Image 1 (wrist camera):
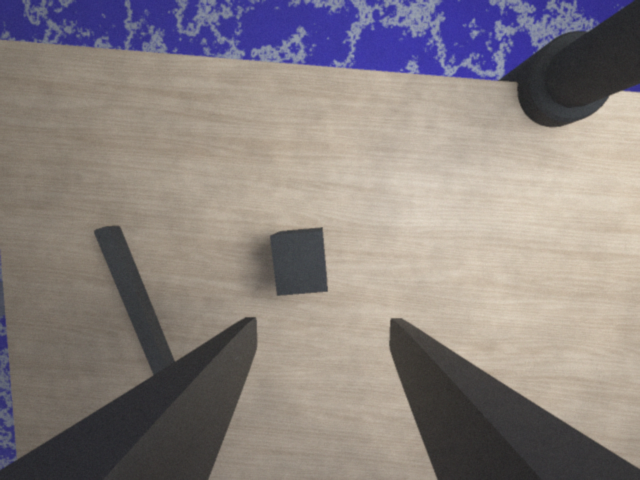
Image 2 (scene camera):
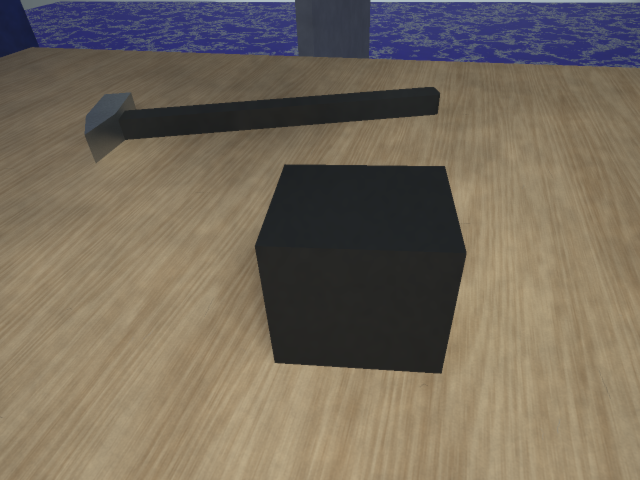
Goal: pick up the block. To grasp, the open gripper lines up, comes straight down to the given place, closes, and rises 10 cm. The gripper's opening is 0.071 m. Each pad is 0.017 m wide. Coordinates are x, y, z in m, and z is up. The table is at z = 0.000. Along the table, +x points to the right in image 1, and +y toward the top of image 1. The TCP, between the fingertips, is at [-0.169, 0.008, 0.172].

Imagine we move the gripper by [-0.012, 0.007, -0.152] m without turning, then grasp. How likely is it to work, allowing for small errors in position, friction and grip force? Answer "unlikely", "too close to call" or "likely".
unlikely

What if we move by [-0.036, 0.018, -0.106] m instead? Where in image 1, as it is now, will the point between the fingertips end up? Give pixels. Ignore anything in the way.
[285, 259]

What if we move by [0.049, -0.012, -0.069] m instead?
[383, 304]

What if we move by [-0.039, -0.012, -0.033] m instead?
[266, 323]

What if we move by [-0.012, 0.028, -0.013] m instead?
[303, 275]

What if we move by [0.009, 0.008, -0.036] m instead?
[335, 294]

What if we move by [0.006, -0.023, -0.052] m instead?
[331, 326]

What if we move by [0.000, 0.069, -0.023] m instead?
[323, 203]

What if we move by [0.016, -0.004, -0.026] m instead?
[347, 318]
